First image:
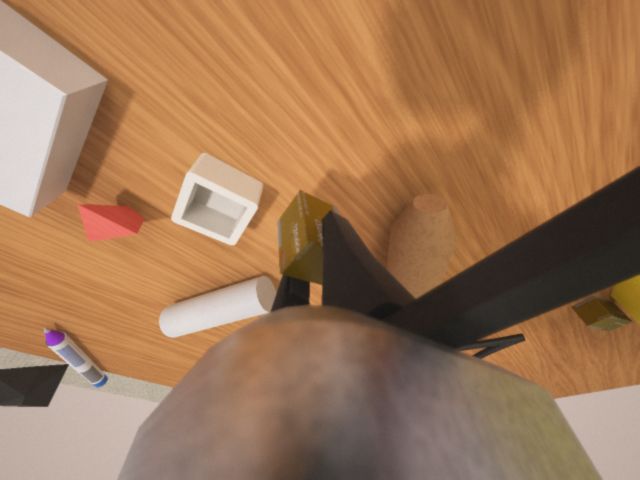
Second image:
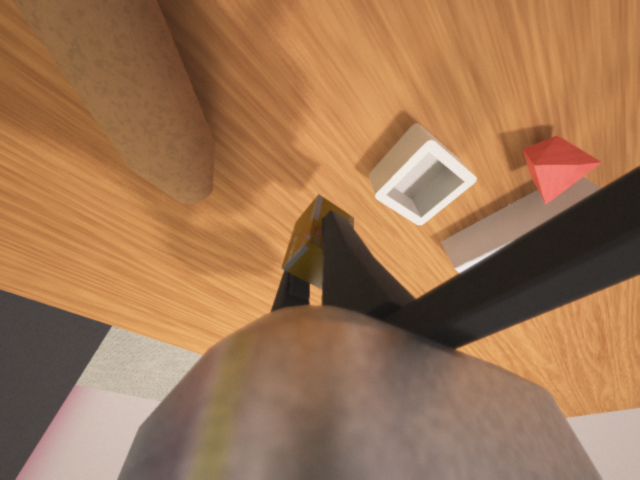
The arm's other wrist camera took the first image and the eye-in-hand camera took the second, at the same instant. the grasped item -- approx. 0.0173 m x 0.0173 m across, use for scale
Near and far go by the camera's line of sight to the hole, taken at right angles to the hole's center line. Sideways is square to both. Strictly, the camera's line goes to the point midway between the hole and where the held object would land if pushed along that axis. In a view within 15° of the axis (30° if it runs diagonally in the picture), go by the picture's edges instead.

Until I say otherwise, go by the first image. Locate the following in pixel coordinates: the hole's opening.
(213, 213)
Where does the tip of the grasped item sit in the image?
(306, 213)
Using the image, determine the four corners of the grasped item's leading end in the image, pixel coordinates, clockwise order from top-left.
(300, 190), (335, 207), (312, 233), (278, 220)
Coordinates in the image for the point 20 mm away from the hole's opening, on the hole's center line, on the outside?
(198, 244)
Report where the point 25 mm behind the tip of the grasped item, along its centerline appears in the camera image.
(314, 261)
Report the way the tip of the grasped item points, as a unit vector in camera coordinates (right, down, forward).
[-0.14, -0.71, 0.69]
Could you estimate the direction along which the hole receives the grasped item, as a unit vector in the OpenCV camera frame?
[-0.01, -0.69, 0.72]
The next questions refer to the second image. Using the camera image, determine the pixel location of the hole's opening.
(424, 188)
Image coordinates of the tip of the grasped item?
(324, 219)
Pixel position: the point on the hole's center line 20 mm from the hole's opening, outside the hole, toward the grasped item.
(442, 217)
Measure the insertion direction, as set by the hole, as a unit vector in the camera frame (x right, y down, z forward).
[-0.01, -0.69, 0.72]
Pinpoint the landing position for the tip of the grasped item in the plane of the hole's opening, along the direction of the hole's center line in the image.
(323, 204)
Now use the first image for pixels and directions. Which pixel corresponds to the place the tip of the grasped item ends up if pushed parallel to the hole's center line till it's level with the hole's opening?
(307, 198)
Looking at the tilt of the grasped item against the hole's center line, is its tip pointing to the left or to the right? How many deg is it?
Left, 8°
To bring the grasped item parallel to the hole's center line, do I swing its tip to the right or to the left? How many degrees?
Right, 8°
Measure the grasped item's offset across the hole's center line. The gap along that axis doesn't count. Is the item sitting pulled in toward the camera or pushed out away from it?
Pulled in toward the camera, 22.7 mm.
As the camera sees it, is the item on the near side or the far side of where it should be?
the near side
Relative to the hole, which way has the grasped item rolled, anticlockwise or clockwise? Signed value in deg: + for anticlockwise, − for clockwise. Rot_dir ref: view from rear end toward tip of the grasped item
0
